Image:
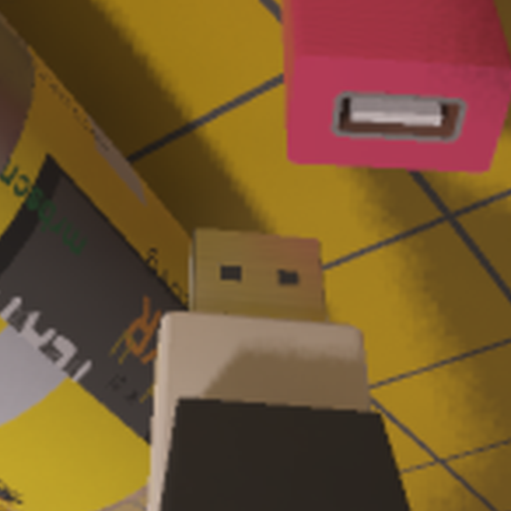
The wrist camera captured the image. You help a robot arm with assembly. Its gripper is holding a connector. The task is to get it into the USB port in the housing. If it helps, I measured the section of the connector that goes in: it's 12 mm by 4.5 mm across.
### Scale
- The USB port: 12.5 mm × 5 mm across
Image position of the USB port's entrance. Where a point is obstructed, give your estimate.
(398, 117)

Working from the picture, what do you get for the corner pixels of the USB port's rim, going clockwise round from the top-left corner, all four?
(342, 96), (460, 103), (452, 137), (337, 131)

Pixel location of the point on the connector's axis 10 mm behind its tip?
(257, 328)

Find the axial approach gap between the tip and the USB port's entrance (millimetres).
15.8

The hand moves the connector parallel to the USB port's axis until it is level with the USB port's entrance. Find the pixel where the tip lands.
(254, 132)

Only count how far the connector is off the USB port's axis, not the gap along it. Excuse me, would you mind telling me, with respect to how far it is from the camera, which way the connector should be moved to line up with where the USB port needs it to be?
Nearer the camera

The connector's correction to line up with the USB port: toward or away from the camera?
Toward

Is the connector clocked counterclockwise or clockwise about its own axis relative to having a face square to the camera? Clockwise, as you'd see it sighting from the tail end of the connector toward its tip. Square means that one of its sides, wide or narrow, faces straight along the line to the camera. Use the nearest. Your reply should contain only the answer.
Clockwise

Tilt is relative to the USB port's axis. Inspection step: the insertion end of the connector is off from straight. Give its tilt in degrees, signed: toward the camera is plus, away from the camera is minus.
-6.1°

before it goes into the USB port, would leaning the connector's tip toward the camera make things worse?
no

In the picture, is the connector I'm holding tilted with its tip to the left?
Yes

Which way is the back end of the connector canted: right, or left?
It's canted right.

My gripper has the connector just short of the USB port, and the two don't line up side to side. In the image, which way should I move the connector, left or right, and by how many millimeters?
Right, 15.4 mm

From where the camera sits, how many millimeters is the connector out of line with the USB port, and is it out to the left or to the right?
15.4 mm, to the left

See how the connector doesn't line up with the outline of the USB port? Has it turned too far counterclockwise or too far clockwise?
clockwise

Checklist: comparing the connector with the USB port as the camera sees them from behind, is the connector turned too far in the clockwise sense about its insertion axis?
Yes
